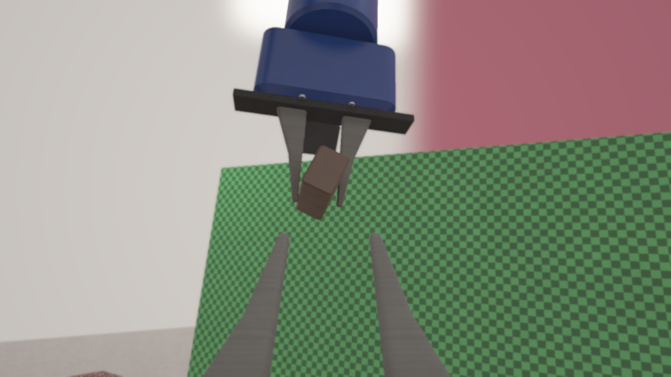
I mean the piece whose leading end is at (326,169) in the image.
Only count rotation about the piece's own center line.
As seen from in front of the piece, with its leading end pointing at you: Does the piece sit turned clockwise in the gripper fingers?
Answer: Yes
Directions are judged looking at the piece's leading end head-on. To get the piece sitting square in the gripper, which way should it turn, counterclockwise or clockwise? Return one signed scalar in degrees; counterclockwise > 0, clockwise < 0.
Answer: 21.3
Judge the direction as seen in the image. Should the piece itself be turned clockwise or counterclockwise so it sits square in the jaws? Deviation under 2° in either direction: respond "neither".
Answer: Counterclockwise
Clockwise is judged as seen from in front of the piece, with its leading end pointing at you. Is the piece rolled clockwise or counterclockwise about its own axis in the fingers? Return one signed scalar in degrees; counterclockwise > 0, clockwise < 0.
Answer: -21.3
